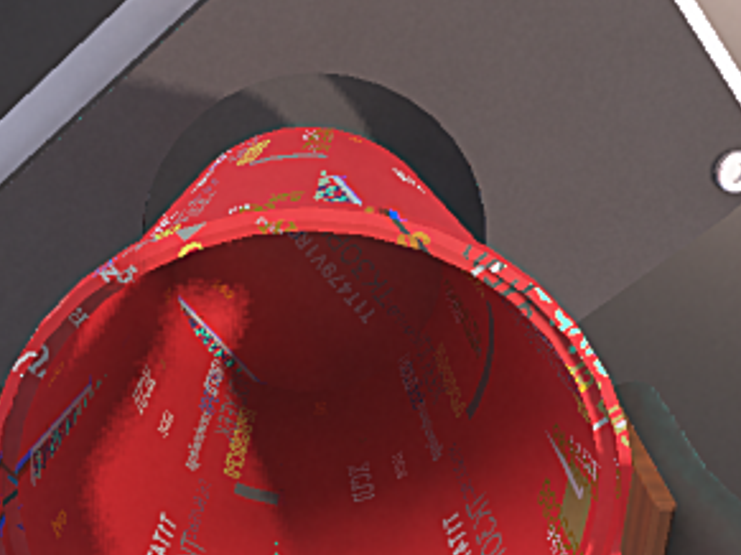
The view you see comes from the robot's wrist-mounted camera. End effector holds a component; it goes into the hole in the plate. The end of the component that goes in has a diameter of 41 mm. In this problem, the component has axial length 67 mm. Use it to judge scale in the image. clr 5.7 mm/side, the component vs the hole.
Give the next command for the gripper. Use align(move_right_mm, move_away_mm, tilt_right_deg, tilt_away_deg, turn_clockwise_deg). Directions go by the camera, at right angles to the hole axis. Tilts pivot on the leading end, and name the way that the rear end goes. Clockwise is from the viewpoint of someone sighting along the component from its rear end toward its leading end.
align(1.1, -0.2, 1, 0, 0)
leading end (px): [308, 268]
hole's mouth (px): [314, 250]
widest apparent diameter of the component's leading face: 280 px
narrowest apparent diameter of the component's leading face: 265 px
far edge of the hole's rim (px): [320, 402]
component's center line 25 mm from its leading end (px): [308, 337]
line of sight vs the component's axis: 20 deg
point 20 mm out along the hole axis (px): [317, 299]
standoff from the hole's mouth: 7.4 mm
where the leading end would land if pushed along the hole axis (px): [307, 251]
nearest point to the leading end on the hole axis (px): [315, 267]
